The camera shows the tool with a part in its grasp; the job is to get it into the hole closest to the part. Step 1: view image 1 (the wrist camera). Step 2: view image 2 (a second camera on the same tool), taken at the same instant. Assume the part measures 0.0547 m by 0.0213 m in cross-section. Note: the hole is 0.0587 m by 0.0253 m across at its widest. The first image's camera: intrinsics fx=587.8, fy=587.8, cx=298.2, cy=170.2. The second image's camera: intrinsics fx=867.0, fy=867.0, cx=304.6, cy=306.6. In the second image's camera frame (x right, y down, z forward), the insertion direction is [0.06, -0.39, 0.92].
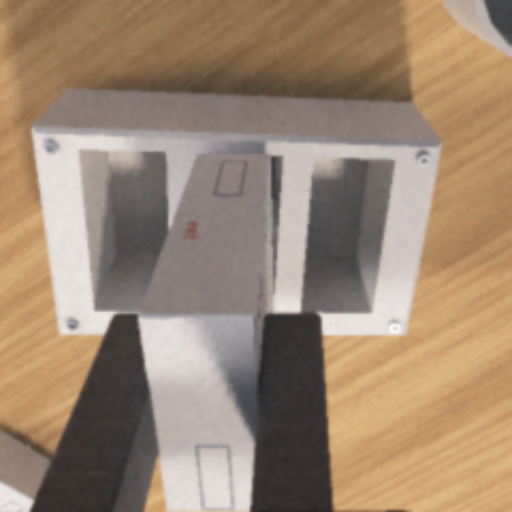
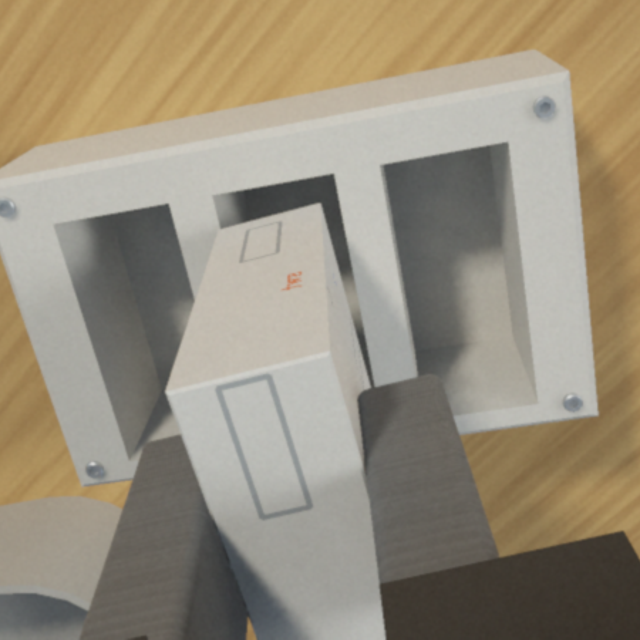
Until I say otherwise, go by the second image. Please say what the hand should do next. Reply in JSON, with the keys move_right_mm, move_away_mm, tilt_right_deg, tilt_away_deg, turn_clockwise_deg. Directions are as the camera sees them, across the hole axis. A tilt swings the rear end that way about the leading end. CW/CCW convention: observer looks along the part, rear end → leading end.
{"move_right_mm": -1.4, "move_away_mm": -3.4, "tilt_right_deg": -3, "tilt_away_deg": 2, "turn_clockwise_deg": 4}
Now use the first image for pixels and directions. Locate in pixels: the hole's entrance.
(238, 238)
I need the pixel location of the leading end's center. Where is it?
(238, 232)
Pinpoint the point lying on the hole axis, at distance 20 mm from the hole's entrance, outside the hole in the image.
(237, 275)
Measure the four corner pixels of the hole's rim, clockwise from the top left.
(197, 153), (283, 155), (273, 312), (198, 312)
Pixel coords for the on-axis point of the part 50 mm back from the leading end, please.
(219, 345)
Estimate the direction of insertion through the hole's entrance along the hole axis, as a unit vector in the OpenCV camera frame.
[-0.07, -0.43, 0.90]
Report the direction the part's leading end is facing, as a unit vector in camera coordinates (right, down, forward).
[-0.01, -0.44, 0.90]
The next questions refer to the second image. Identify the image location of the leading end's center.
(304, 336)
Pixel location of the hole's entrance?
(301, 316)
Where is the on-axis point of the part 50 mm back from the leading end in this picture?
(304, 461)
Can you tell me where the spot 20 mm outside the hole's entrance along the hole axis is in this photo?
(294, 357)
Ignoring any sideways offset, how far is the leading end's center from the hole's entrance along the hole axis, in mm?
2 mm
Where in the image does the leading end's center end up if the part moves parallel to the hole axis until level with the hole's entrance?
(305, 331)
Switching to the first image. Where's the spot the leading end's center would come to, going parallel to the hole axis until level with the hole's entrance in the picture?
(238, 228)
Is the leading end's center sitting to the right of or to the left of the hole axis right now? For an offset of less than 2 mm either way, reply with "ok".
ok
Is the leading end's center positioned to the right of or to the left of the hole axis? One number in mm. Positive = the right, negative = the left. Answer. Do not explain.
0
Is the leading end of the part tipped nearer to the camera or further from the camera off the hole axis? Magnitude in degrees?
Nearer, 1°
